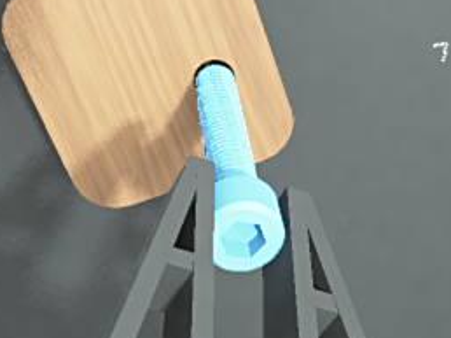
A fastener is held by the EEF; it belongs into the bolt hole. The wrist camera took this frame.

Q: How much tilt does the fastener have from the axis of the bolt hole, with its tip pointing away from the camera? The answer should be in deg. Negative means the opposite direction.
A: 0
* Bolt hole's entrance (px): (214, 78)
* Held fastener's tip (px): (214, 82)
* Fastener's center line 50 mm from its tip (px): (241, 228)
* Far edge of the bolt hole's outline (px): (217, 97)
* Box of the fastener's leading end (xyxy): [195, 65, 233, 99]
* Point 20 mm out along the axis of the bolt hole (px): (223, 126)
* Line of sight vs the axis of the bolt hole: 26°
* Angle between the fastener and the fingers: 15°
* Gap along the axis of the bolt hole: 1.5 mm
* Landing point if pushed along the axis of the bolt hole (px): (214, 79)
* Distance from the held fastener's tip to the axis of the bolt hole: 0.1 mm
